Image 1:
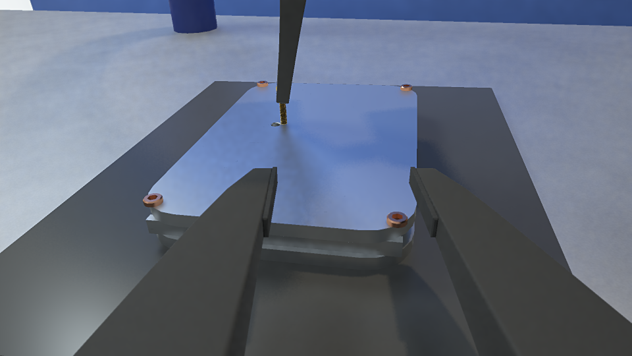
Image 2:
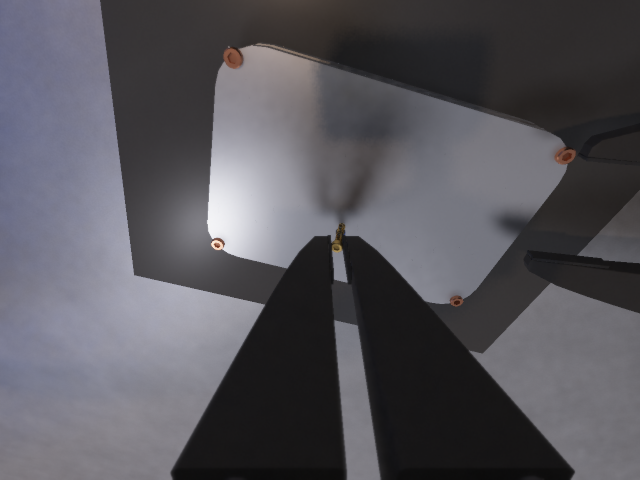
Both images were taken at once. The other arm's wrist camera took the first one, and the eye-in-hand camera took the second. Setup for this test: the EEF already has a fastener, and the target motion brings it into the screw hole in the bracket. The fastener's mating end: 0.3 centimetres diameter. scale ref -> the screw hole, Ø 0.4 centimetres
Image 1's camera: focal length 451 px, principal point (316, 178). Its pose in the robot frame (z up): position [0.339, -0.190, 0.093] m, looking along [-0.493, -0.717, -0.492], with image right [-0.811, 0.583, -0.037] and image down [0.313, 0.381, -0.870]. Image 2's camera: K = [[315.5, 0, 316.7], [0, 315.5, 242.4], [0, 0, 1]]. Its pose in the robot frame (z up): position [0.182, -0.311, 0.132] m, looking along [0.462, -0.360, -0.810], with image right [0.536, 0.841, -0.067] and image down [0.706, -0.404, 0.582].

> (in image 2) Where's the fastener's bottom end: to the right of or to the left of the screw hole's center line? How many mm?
Right, 1 mm

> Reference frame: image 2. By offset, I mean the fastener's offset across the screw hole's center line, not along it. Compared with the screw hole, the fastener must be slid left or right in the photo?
Left

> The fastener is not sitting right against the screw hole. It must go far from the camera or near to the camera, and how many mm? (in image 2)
Far from the camera, by 4 mm.

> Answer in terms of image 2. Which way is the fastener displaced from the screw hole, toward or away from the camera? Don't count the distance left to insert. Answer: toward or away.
toward

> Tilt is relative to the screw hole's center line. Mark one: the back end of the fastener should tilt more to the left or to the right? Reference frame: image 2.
right

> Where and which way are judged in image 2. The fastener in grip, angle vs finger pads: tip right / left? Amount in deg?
Right, 11°
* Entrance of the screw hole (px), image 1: (275, 124)
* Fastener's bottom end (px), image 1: (284, 123)
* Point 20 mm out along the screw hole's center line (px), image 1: (271, 79)
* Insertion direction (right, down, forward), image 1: [0.04, 0.87, 0.49]
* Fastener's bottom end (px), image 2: (342, 225)
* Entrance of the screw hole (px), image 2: (340, 232)
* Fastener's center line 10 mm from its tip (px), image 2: (338, 238)
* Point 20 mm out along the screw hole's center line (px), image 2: (340, 261)
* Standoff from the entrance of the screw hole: 0 mm
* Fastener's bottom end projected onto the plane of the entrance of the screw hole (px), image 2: (342, 225)
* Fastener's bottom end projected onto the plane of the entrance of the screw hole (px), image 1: (284, 124)
